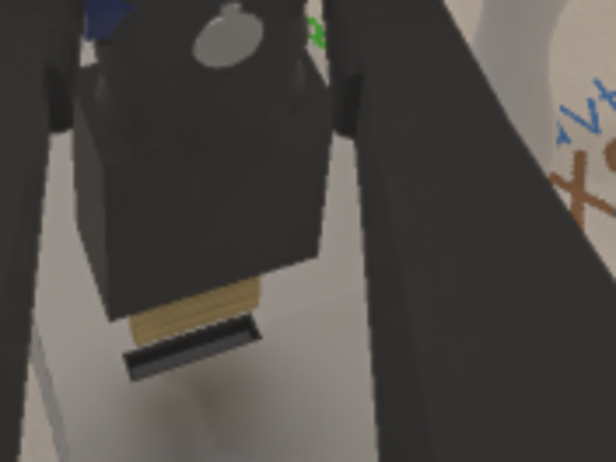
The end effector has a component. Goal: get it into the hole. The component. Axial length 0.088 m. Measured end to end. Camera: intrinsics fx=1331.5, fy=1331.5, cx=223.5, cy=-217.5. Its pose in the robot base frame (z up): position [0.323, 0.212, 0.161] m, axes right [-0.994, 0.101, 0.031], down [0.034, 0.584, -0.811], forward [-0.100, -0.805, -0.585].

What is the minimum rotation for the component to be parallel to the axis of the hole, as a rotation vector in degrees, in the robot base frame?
[0, 0, 0]
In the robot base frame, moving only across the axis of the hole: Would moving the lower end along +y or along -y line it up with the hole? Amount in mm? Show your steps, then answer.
Move right ≈ -0.1 mm, along [-0.99, 0.11, 0.00]
Move to the far side ≈ -0.1 mm, along [-0.11, -0.99, 0.00]
y: -0.1 × 0.11 + -0.1 × -0.99 = 0.1 mm
Answer: +y, 0.1 mm
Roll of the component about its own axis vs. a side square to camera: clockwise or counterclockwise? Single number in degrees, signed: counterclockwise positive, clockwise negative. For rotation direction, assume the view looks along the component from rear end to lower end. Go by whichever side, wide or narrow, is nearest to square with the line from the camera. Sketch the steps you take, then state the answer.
Across its lower end, its midline runs from (135, 337) to (252, 299)
Square to the camera, that would run from (132, 316) to (256, 319)
So it's rolled about 21° counterclockwise
Answer: 21
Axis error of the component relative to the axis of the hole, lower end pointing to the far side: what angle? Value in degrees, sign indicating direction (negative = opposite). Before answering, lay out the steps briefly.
Lower end at (194, 318)
30 mm back along its center line: (199, 145)
If it were straight, that would be at (199, 146)
The difference has a component of 0.9 px to the far side
At about 8.01 px/mm, that's 0.9 / 8.01 = 0.1 mm
Its rear end leans asin(0.1 / 30) = 0° that way
Answer: 0
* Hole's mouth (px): (192, 346)
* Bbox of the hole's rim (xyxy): [126, 316, 257, 377]
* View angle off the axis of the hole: 31 deg
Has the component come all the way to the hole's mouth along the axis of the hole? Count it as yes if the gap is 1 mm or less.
No
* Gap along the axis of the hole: 5.6 mm
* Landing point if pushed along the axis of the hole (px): (193, 345)
